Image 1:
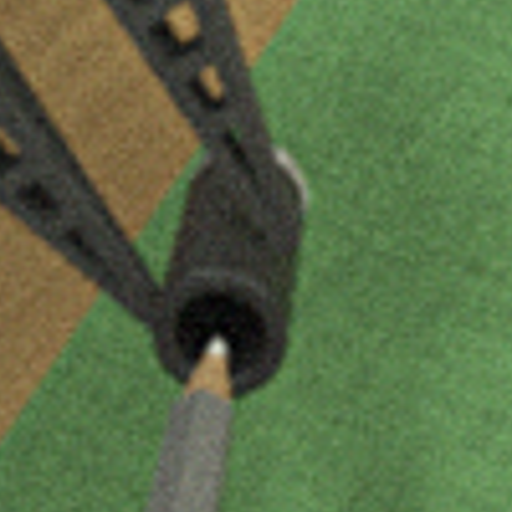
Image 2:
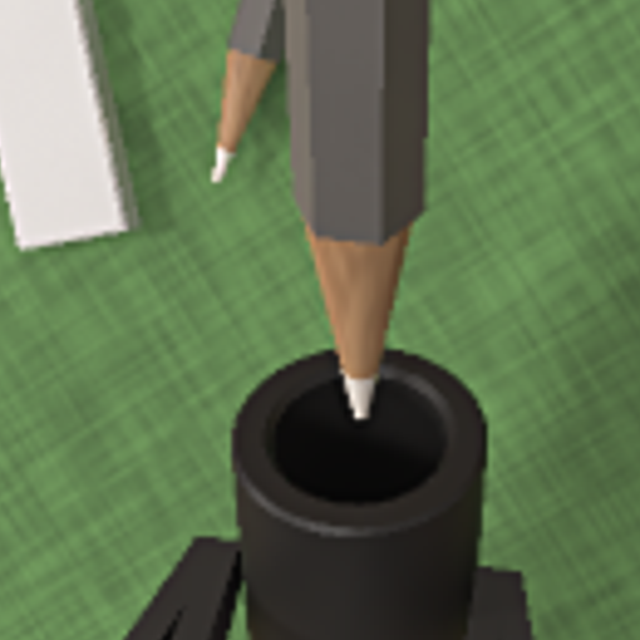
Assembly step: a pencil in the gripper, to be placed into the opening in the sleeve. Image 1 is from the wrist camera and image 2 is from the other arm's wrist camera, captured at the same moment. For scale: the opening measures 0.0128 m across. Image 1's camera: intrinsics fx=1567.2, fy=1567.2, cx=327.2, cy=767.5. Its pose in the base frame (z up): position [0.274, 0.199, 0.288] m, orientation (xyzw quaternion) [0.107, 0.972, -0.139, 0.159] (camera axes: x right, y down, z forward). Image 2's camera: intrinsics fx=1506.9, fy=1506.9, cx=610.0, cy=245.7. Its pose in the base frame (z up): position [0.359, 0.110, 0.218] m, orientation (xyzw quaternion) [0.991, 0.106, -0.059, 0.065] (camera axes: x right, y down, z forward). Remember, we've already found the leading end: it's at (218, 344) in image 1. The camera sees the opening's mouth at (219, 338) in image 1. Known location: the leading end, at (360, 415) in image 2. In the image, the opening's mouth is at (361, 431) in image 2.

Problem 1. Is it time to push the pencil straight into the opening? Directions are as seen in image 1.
Yes. It's lined up and straight, so push it straight in.
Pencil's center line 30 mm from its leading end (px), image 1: (194, 460)
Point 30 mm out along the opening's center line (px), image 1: (195, 453)
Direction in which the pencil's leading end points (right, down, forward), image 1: [0.04, -0.67, 0.74]
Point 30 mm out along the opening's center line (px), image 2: (358, 97)
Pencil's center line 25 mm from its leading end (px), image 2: (358, 140)
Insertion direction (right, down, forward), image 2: [-0.10, 0.76, 0.65]
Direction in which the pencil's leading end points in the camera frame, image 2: [-0.10, 0.76, 0.65]
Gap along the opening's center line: 2 mm
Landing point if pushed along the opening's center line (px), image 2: (361, 431)
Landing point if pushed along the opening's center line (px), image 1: (219, 338)
